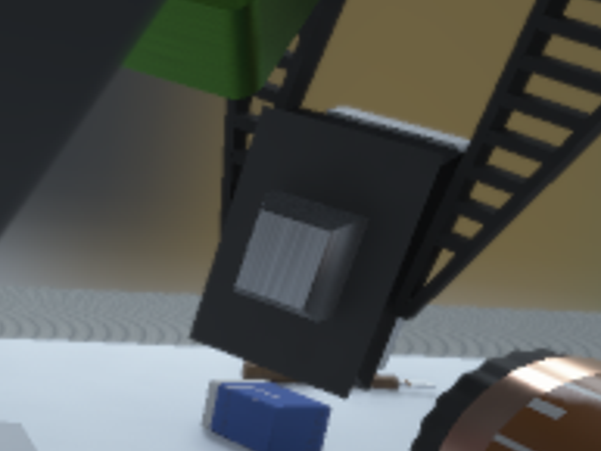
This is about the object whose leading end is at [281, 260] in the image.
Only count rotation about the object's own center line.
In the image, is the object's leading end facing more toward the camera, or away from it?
Toward
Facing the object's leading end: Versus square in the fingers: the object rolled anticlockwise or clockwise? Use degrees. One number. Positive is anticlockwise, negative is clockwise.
4
